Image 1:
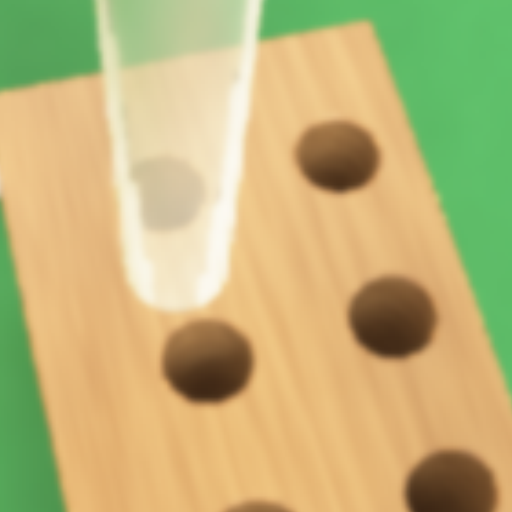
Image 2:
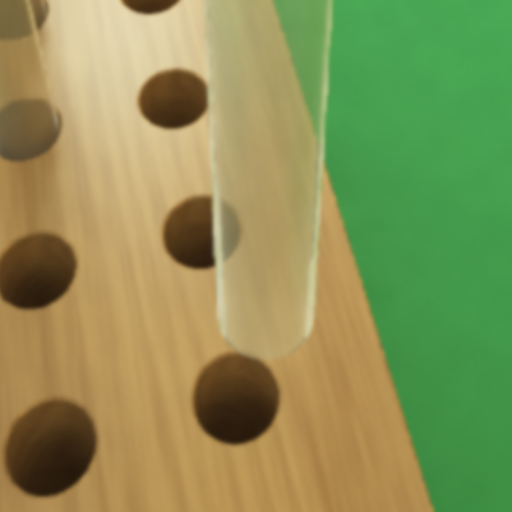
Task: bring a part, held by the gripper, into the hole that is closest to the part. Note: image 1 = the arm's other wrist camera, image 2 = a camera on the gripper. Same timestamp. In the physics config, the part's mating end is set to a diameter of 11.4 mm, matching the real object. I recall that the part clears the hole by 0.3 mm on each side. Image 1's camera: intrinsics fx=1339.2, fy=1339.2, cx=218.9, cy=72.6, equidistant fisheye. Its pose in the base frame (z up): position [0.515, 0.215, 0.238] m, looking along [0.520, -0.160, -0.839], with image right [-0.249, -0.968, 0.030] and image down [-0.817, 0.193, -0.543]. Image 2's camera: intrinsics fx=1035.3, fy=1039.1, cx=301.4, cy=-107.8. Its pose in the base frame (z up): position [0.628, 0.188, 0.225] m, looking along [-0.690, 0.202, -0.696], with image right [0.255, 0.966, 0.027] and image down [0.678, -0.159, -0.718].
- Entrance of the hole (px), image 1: (207, 360)
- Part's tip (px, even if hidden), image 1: (176, 264)
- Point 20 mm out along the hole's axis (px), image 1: (211, 299)
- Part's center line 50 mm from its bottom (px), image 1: (177, 65)
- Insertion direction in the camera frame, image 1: [-0.03, 0.54, 0.84]
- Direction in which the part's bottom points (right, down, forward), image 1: [-0.03, 0.44, 0.90]
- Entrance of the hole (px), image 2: (236, 397)
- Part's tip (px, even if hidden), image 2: (265, 318)
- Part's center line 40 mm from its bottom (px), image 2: (267, 88)
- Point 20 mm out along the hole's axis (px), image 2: (233, 336)
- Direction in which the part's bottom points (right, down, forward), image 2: [-0.03, 0.80, 0.60]
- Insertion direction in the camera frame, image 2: [-0.03, 0.72, 0.70]
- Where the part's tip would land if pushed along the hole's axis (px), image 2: (265, 404)
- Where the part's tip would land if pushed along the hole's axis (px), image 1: (176, 352)
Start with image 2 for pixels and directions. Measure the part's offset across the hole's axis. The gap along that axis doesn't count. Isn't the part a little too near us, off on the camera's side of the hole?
Yes
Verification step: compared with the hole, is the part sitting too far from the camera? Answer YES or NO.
NO
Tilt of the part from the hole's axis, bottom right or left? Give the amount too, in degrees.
0 degrees
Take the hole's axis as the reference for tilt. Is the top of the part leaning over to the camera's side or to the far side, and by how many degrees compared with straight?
To the far side, 7 degrees.
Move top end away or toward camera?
toward
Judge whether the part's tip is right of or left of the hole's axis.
Right
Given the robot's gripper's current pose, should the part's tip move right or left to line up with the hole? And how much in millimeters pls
Left, 4.0 mm
